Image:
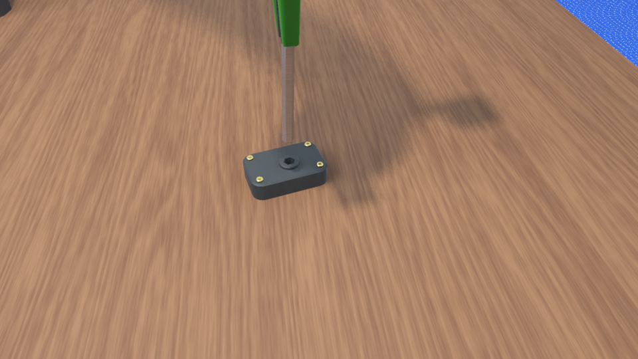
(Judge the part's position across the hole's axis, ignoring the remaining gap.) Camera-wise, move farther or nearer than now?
Farther
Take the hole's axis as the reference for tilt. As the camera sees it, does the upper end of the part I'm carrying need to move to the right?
No
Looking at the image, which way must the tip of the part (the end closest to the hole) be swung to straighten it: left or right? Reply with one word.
right
